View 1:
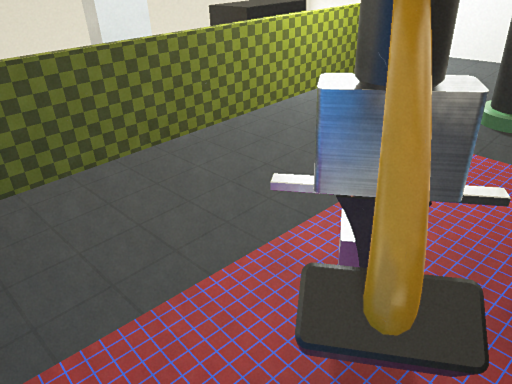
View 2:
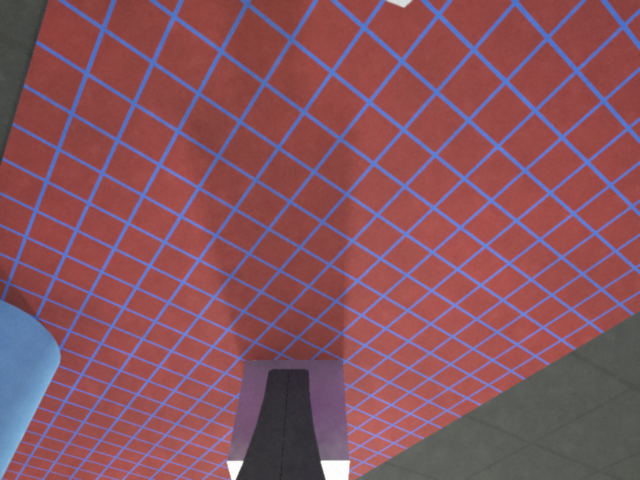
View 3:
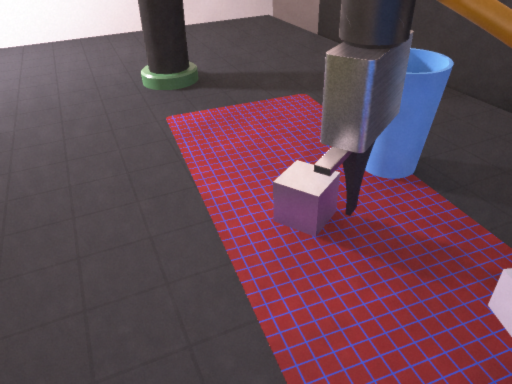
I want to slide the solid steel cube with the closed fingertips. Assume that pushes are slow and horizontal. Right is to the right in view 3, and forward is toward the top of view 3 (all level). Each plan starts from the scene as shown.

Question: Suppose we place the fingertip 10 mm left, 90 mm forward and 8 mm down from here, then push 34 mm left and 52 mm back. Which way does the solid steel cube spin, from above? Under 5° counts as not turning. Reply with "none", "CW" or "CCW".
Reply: CCW

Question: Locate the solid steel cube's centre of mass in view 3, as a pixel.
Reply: [306, 197]

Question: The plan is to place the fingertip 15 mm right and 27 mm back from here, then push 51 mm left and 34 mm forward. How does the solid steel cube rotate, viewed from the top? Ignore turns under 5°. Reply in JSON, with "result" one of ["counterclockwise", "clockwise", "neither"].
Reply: {"result": "clockwise"}

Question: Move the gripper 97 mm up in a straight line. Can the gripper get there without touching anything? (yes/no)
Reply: yes

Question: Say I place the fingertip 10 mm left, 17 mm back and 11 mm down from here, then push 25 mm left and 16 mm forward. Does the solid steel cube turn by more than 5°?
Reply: Yes

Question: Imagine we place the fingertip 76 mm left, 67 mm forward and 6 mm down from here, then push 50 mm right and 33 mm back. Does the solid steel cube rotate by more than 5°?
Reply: Yes
